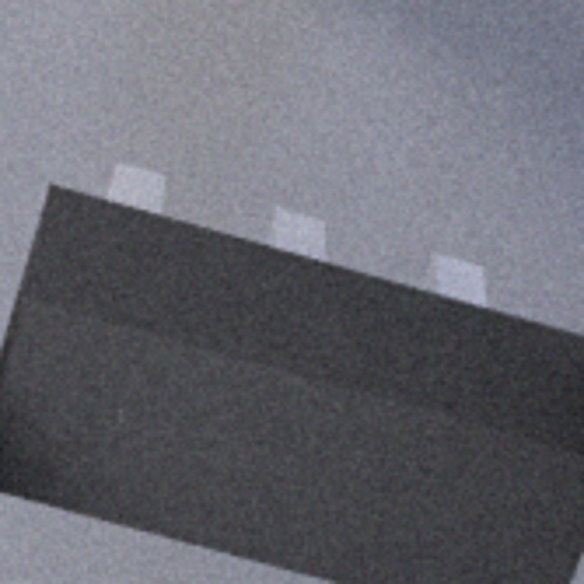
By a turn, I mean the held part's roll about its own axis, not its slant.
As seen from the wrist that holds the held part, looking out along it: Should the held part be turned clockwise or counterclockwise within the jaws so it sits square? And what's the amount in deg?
17 degrees counterclockwise
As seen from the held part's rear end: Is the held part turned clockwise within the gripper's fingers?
yes
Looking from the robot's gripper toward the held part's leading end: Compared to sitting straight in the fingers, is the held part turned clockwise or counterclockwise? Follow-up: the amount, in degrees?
17 degrees clockwise
